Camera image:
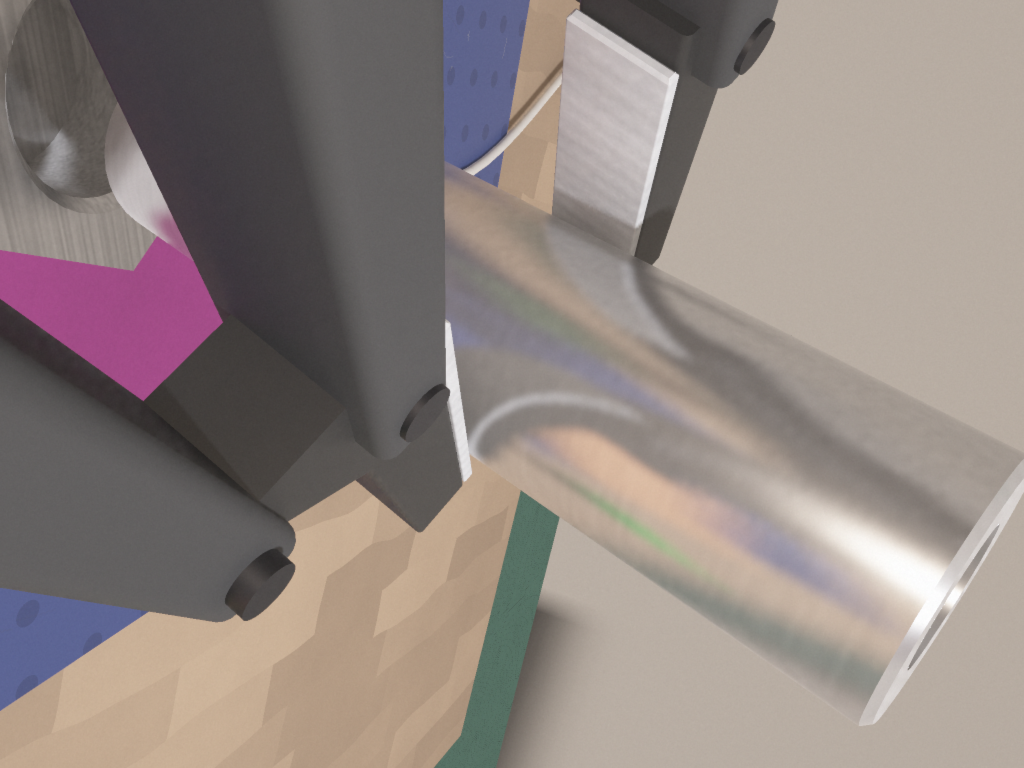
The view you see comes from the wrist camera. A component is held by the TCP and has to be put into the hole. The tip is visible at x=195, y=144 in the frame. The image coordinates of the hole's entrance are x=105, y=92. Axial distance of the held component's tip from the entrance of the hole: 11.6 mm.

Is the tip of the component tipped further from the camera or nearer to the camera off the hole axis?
further
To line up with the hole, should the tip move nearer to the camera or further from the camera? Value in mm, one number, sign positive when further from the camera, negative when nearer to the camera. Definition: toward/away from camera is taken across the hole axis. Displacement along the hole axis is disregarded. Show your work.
Tip at x=195, y=144, hole at x=105, y=92
Gap along the axis ≈ 11.6 mm
Pushed straight in, it lands at x=125, y=127
Its miss has a component of 25.2 px further from the camera
Scale that way ≈ 5.36 px/mm
Offset = 25.2 / 5.36 = 4.7 mm
So: -4.7
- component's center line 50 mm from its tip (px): x=459, y=302
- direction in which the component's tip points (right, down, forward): [-0.74, -0.47, 0.49]
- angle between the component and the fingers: 73°
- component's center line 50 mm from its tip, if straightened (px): x=538, y=230
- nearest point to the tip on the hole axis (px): x=177, y=109
